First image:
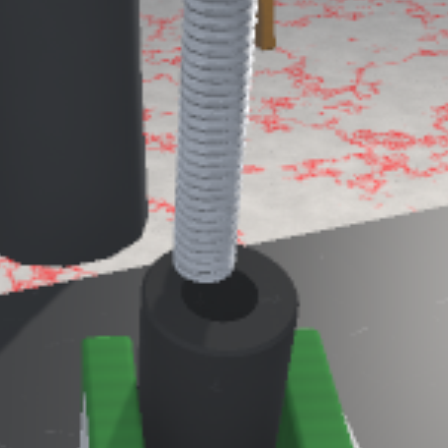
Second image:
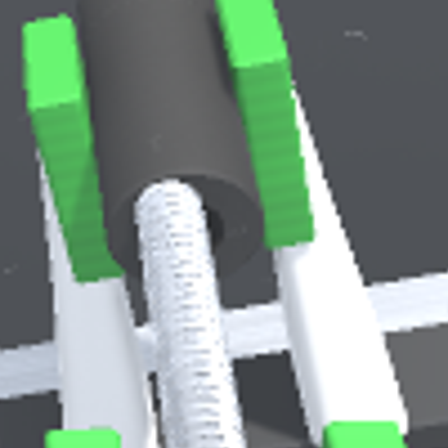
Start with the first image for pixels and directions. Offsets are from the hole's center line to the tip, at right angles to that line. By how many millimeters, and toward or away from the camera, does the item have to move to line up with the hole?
3.4 mm toward the camera.
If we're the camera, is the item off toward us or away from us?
away from us
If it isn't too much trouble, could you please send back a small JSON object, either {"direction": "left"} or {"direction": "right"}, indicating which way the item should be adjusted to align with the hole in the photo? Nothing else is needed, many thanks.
{"direction": "right"}
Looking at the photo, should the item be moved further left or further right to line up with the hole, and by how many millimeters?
Further right, 1.7 mm
